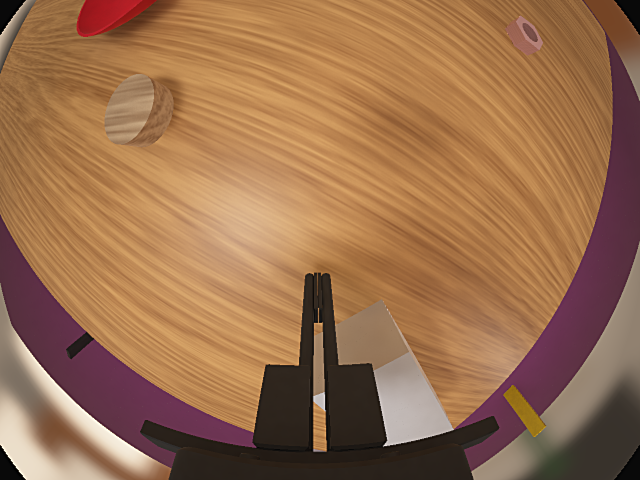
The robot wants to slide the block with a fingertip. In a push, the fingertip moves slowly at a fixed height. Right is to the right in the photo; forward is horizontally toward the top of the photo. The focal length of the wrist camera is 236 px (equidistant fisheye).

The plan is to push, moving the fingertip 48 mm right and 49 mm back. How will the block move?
It slides, and turns clockwise by about 10° (seen from above).

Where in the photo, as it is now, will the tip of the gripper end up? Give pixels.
(387, 341)

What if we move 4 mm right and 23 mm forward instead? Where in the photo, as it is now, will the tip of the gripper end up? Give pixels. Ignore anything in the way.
(325, 241)
